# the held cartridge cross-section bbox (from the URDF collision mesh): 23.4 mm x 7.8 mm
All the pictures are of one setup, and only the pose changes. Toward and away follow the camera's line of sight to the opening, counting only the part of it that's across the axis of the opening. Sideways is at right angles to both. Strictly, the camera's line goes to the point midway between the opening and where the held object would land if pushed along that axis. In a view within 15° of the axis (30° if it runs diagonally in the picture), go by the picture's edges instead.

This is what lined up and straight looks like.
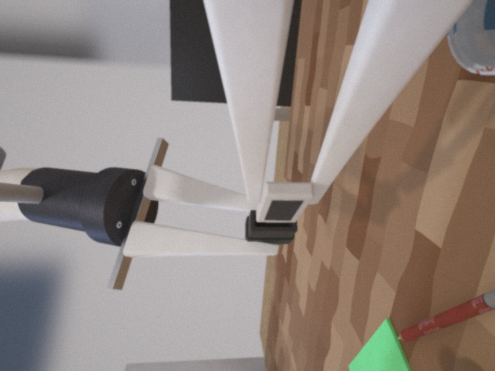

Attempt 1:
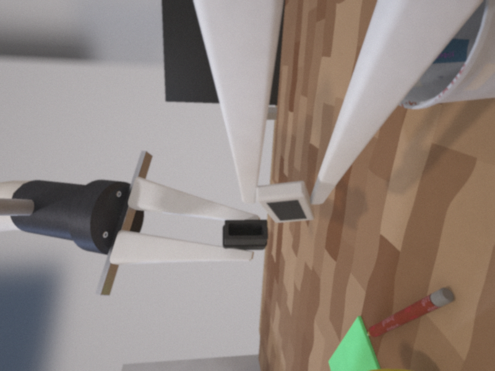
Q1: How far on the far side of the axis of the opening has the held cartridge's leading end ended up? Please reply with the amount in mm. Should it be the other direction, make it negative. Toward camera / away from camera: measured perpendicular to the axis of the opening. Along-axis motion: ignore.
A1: 12.7
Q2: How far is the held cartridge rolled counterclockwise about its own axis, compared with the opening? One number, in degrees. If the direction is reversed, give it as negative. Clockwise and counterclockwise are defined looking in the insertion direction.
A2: -1
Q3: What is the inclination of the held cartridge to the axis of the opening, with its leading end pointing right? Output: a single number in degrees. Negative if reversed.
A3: 18
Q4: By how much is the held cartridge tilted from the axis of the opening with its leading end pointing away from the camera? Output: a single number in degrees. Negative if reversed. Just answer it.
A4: 10
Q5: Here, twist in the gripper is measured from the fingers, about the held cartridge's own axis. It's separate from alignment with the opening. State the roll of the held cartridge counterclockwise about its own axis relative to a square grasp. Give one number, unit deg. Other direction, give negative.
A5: 0
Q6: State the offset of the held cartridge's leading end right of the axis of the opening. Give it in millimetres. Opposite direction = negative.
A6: 23.7
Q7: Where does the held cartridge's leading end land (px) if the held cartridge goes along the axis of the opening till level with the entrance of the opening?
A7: [285, 228]
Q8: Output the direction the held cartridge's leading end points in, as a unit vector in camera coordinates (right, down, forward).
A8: [0.29, 0.35, 0.89]

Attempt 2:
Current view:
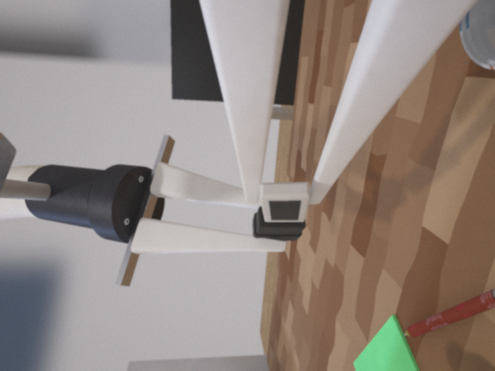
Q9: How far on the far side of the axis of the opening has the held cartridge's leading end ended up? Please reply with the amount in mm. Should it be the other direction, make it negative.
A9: -1.9
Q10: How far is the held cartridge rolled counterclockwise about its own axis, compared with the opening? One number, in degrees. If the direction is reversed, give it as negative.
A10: -1
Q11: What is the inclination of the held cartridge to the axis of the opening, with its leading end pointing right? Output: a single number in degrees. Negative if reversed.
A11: 8
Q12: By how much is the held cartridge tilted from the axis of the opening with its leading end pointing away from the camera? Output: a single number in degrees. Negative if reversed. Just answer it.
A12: 5
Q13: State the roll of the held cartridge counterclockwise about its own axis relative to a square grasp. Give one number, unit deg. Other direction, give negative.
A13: -1
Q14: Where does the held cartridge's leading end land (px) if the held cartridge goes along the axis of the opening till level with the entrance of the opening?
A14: [282, 220]
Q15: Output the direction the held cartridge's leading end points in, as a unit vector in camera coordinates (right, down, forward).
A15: [0.10, 0.37, 0.92]

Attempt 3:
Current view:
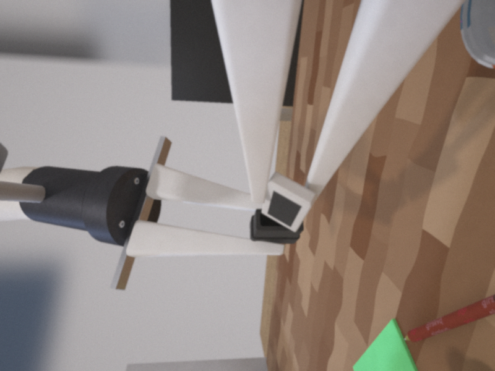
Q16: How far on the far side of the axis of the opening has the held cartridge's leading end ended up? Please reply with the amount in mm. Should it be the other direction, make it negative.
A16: -0.3
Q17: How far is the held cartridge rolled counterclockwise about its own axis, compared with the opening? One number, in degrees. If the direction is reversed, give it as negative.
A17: -32
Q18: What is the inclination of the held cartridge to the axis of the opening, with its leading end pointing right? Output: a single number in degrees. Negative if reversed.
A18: 2
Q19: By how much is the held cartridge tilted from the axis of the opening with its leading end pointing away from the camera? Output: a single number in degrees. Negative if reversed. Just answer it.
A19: 0
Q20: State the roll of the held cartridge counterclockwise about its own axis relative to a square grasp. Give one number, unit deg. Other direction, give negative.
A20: -32
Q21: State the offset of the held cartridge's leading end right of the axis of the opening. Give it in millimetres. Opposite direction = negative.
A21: 0.2
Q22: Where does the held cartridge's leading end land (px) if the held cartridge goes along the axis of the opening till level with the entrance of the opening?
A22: [279, 220]
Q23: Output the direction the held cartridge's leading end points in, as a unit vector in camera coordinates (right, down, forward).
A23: [-0.03, 0.40, 0.92]

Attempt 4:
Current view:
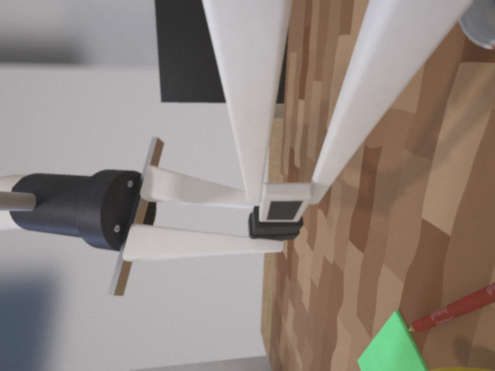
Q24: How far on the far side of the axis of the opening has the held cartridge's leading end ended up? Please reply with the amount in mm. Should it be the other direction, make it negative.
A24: -0.3
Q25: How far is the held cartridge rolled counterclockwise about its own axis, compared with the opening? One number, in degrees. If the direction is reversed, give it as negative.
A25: -3
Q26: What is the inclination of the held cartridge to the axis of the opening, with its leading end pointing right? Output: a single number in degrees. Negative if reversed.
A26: 2
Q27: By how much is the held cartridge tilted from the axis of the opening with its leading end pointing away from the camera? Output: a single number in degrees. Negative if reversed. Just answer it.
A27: 2
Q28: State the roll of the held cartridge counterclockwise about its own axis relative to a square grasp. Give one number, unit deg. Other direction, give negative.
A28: 0
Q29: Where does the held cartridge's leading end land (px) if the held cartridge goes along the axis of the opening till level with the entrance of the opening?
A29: [278, 216]
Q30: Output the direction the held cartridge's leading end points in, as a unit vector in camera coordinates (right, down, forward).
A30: [-0.01, 0.36, 0.93]

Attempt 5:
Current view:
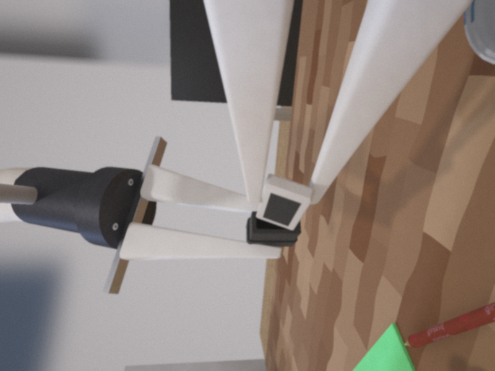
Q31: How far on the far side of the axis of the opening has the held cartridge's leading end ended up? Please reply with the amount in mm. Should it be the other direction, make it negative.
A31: 1.7
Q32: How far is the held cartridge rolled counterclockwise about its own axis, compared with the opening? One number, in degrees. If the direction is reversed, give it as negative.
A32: -20
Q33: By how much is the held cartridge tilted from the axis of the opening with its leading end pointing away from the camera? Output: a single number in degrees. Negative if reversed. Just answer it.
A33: -3
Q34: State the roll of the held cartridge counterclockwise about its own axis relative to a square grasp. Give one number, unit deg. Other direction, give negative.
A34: -20
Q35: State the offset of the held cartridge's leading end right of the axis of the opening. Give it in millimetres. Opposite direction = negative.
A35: -1.0
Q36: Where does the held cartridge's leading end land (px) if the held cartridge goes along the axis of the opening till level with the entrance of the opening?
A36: [276, 219]
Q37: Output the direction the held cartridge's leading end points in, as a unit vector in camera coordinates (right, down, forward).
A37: [-0.07, 0.43, 0.90]

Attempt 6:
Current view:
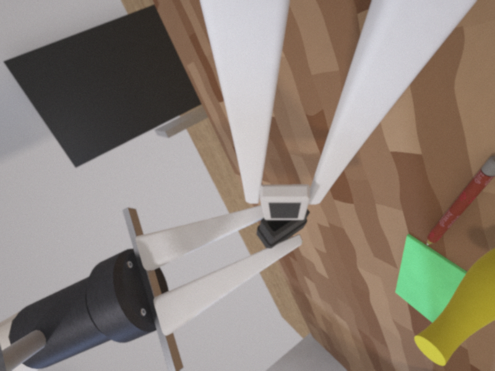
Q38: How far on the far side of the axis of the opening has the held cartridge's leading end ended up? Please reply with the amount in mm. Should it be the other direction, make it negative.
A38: -1.8
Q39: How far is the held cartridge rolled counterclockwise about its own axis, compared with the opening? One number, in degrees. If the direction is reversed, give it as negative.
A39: -36
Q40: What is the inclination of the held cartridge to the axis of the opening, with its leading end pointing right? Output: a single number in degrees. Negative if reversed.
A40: 4
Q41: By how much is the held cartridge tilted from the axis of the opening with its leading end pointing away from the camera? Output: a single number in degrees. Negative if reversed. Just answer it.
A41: 7
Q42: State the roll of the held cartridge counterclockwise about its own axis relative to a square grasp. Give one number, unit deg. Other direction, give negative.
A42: -2
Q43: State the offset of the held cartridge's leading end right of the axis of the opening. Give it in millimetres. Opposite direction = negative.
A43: -1.3
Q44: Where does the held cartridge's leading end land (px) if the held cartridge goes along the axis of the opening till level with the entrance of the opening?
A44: [282, 218]
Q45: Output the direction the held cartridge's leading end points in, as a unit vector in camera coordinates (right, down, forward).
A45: [0.10, 0.31, 0.94]

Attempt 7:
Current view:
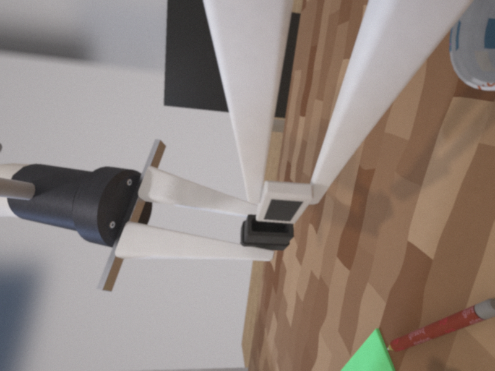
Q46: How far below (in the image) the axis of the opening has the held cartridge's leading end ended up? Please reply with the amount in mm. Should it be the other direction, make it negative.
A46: -2.6
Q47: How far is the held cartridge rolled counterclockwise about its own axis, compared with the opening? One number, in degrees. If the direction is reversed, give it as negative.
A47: -2
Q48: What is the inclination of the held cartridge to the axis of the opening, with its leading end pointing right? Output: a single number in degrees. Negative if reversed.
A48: 3
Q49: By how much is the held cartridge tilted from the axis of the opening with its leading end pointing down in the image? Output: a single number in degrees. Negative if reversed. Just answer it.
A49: -1
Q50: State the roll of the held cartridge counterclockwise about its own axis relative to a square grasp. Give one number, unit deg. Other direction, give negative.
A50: -4
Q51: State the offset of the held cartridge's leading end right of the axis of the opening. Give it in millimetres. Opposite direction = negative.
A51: 1.1
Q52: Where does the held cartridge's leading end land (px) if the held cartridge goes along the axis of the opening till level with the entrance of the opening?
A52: [272, 221]
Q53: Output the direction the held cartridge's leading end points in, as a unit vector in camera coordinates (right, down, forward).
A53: [-0.06, 0.38, 0.92]
